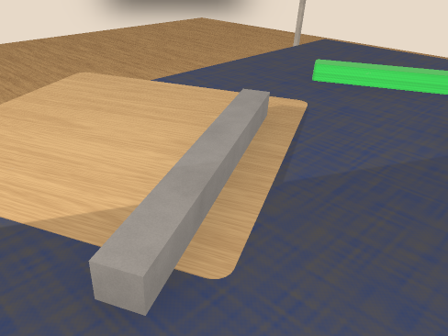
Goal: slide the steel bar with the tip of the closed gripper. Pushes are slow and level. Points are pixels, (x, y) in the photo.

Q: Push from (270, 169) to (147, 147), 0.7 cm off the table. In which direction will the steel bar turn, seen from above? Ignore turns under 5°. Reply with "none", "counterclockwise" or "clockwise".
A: counterclockwise
